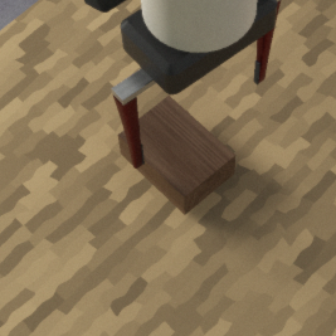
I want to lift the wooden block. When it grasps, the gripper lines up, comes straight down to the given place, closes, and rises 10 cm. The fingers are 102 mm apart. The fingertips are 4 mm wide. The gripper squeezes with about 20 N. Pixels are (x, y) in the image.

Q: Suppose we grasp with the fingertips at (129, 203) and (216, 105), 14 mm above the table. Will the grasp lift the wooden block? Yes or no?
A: Yes
